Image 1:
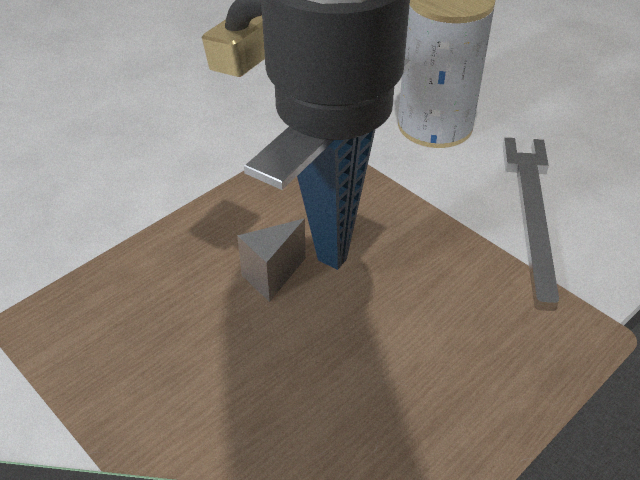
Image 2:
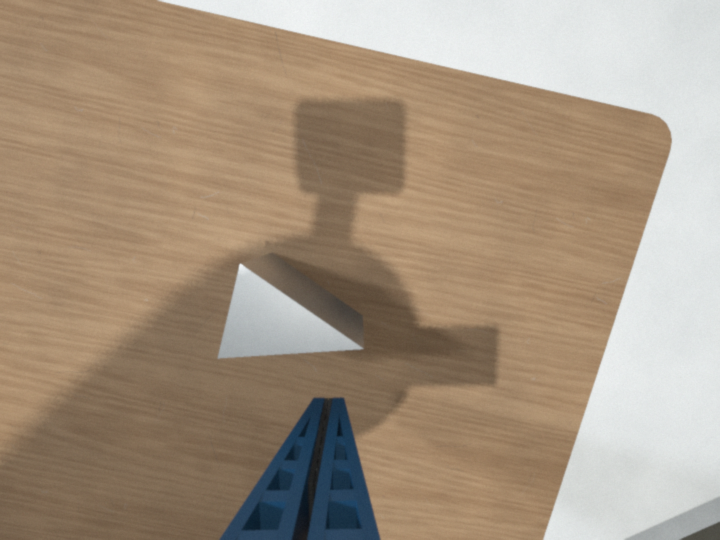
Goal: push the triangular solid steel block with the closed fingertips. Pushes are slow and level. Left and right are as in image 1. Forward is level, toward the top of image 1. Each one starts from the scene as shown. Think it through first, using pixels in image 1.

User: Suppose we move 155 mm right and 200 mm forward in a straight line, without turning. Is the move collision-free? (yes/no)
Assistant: Path of the gripper's tip: (332, 260) to (508, 91)
Height above the table: 28 mm to 28 mm
After 169 mm, a finger hits the can at (469, 16).
Answer: no

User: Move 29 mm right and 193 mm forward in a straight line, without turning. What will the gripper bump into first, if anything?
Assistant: Path of the gripper's tip: (332, 260) to (363, 96)
Height above the table: 28 mm to 28 mm
Nothing is in the way.
Answer: Nothing

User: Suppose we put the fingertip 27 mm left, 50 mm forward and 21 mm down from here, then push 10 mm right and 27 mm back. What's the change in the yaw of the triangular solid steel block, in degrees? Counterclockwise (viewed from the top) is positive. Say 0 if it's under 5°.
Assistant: Center of mass: (271, 258)
Path: (295, 231) to (307, 257)
Looking along the push, its line passes 28 mm left of the center of mass.
Pushing on the left turns it clockwise.
Answer: -34

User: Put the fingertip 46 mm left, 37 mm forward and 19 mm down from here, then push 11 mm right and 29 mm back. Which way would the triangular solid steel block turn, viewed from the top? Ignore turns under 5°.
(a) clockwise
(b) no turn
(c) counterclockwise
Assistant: Center of mass: (271, 258)
Path: (268, 240) to (281, 269)
Looking along the push, its line passes 6 mm left of the center of mass.
Pushing on the left turns it clockwise.
Answer: a
